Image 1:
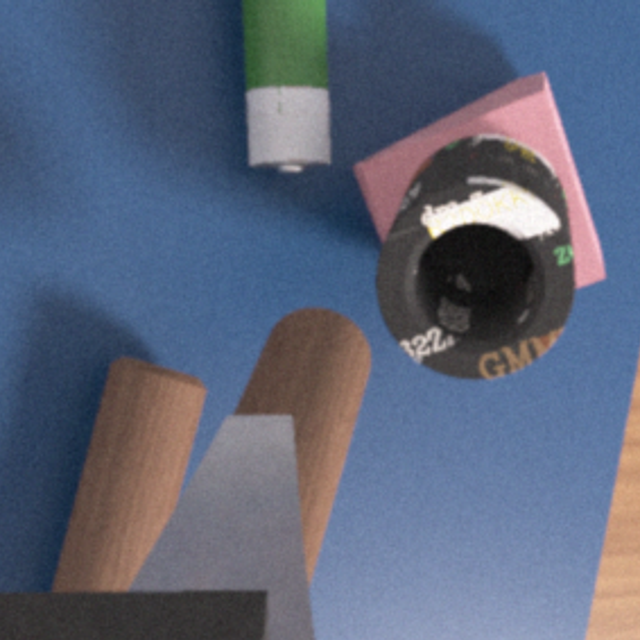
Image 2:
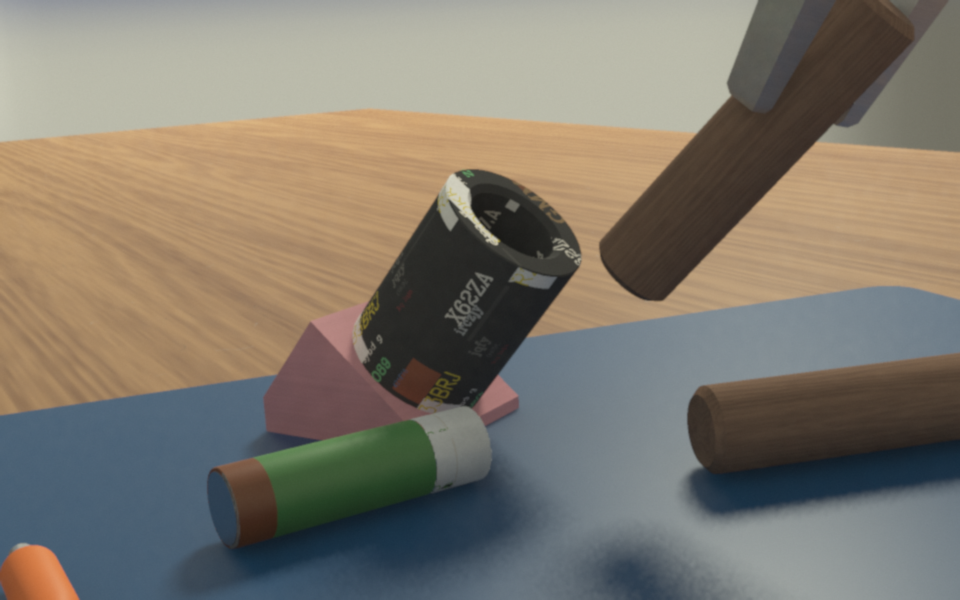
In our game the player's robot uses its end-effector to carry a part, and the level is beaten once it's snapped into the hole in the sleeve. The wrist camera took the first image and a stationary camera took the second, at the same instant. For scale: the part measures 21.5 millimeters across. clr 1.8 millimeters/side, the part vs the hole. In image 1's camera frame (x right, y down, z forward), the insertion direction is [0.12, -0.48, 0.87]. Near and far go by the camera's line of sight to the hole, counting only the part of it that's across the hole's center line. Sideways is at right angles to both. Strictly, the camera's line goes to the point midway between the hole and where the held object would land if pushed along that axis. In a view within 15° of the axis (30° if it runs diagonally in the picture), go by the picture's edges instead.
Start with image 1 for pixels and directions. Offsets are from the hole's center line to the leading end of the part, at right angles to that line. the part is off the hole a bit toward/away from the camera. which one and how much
away, 19.5 mm
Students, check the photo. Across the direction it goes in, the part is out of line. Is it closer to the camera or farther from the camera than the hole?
Farther
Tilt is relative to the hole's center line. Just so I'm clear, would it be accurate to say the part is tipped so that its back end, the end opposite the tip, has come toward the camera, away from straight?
No
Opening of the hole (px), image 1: (474,285)
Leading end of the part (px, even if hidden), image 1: (320,352)
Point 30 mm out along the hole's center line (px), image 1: (467,333)
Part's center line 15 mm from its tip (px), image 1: (307,387)
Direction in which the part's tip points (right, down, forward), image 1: [0.13, -0.58, 0.80]
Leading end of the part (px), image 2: (627,275)
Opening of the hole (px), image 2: (515,220)
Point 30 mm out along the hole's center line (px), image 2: (578,131)
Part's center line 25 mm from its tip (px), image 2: (695,202)
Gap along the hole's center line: 11.3 mm
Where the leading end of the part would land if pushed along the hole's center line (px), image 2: (602,307)
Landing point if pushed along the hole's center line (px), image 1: (328,333)
